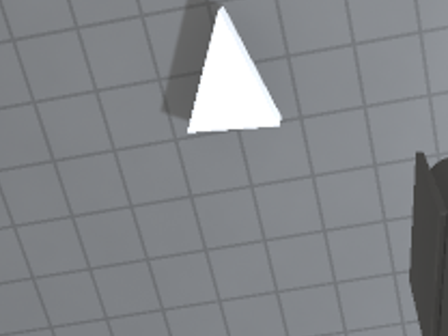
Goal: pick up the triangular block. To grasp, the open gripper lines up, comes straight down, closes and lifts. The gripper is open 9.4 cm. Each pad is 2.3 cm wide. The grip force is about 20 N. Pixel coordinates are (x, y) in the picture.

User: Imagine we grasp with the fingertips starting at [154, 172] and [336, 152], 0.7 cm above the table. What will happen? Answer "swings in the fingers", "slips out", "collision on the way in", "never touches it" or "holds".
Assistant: never touches it
